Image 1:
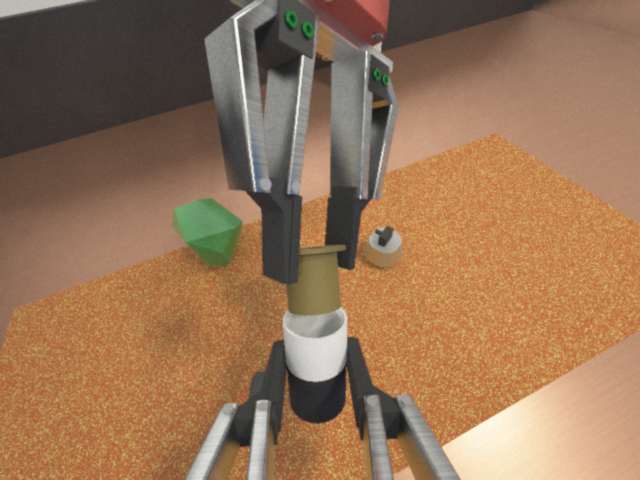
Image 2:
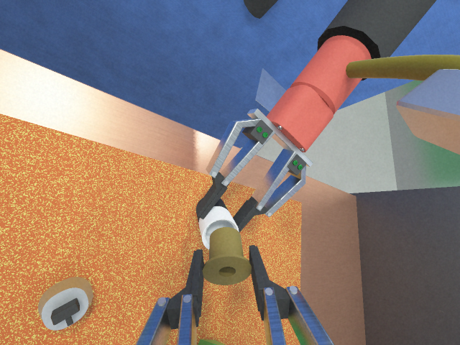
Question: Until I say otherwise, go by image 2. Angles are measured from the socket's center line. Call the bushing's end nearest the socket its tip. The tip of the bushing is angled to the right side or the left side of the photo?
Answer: It is angled to the right side.
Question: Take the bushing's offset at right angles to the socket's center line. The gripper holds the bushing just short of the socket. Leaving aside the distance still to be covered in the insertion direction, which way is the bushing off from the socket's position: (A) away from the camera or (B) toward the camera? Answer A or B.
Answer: B
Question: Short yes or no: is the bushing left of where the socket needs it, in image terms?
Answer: No
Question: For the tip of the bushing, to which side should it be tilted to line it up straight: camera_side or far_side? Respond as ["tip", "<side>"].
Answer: ["tip", "far_side"]
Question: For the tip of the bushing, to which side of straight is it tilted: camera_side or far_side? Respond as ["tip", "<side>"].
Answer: ["tip", "camera_side"]
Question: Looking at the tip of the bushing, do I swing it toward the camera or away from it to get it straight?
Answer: Away
